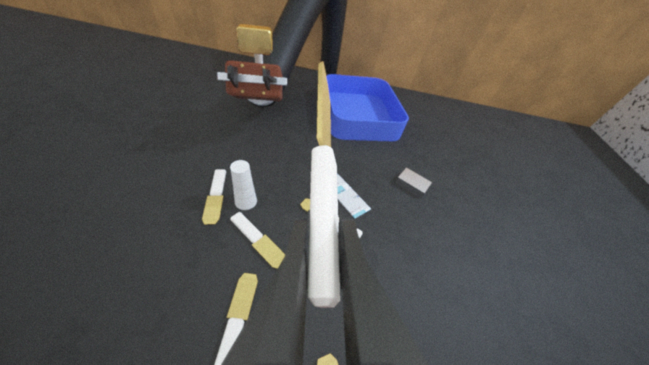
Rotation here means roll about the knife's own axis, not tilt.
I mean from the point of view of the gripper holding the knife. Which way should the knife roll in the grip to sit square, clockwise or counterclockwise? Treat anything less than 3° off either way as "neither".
clockwise
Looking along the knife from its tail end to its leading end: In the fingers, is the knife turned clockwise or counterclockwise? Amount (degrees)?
counterclockwise, 10.2°
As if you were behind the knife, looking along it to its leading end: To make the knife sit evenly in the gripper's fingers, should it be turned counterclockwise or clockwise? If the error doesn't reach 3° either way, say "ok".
clockwise
